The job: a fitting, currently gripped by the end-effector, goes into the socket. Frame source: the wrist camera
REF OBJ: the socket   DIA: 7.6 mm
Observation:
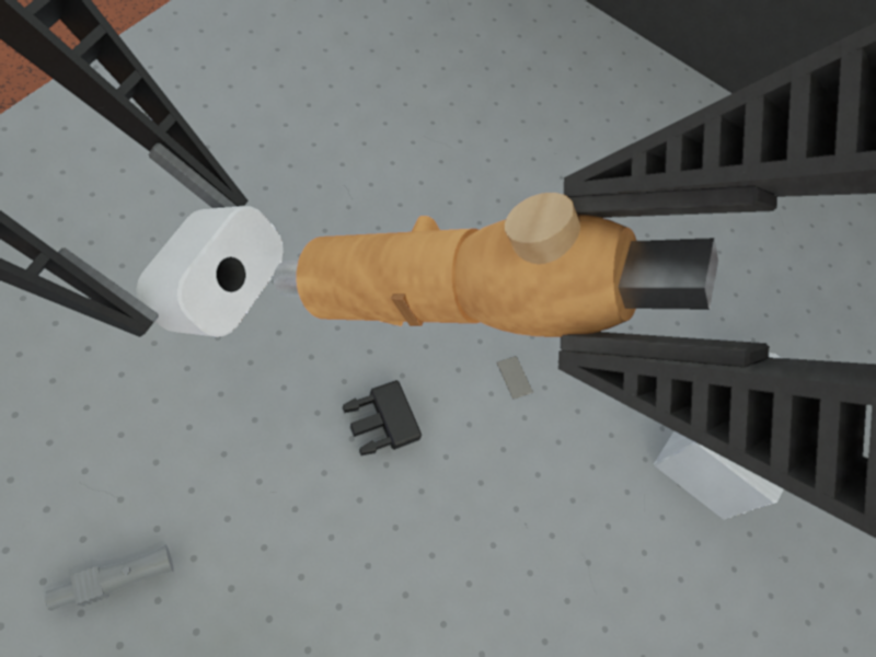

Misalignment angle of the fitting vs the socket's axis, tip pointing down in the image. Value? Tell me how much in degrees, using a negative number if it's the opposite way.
2
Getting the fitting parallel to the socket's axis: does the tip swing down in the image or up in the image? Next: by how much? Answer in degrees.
up, 2°
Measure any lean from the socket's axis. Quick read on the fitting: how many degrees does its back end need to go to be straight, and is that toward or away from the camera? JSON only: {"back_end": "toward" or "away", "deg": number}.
{"back_end": "toward", "deg": 6}
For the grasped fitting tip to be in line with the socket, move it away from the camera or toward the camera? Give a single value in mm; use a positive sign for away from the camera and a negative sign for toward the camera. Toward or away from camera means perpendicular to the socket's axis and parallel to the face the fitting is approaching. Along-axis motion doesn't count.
-4.7
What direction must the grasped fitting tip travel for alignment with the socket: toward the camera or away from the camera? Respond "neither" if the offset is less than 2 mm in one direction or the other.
toward
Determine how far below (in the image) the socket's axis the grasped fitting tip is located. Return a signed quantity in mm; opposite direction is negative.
0.5
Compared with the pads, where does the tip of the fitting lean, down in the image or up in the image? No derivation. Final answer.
down
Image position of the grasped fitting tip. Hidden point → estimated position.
[285, 278]
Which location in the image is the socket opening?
[231, 274]
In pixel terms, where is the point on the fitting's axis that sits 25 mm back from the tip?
[384, 277]
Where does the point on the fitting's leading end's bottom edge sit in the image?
[285, 296]
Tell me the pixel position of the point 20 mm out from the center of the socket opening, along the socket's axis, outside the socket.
[294, 276]
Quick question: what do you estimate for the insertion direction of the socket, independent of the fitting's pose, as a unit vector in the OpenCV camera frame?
[-0.79, -0.06, 0.61]
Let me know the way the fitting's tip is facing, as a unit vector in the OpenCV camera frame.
[-0.85, -0.03, 0.53]
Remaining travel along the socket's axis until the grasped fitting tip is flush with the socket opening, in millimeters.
11.8 mm
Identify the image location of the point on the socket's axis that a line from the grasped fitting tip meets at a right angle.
[267, 275]
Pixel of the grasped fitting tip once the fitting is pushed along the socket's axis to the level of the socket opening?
[249, 277]
